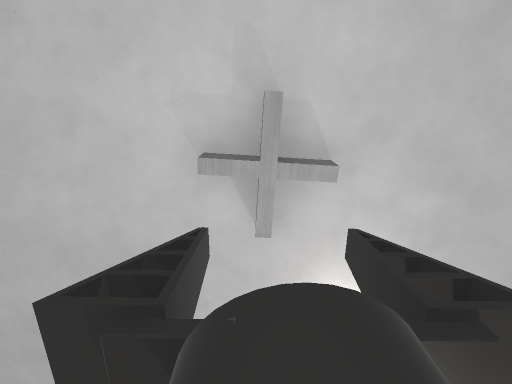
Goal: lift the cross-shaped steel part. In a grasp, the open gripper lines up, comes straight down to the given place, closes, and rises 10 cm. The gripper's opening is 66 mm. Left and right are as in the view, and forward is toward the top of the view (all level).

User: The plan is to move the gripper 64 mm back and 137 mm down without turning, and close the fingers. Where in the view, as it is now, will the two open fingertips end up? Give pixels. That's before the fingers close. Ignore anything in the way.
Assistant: (235, 234) and (298, 235)

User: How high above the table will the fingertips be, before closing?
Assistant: 16 mm

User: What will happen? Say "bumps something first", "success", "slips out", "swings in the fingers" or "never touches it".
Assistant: swings in the fingers
